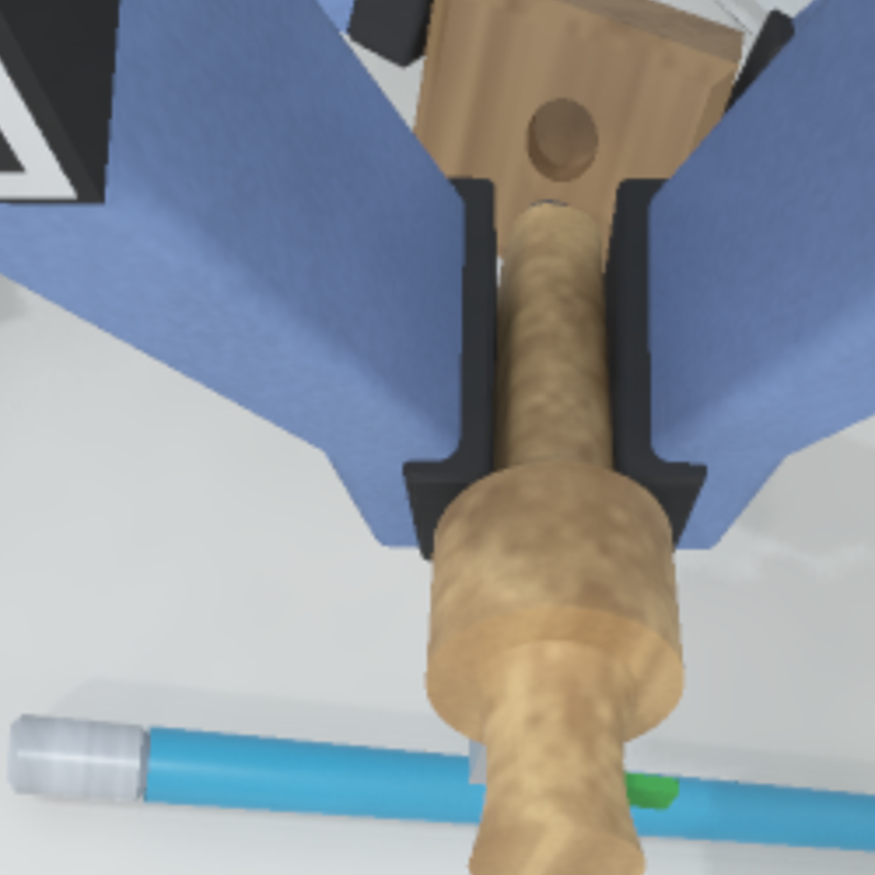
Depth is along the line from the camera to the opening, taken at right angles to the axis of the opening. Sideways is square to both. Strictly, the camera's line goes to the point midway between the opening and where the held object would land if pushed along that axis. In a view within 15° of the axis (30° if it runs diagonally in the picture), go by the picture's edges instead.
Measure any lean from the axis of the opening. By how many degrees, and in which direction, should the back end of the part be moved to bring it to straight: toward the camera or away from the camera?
9°, toward the camera
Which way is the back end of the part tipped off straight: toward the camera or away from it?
The back end is tipped away from the camera.
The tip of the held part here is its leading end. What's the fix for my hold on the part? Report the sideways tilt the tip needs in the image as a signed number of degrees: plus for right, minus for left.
15°
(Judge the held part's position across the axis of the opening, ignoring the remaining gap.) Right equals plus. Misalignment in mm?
3 mm
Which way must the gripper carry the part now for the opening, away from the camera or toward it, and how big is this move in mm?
Toward the camera, 5 mm.
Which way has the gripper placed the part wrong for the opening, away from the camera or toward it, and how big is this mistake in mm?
Away from the camera, 5 mm.
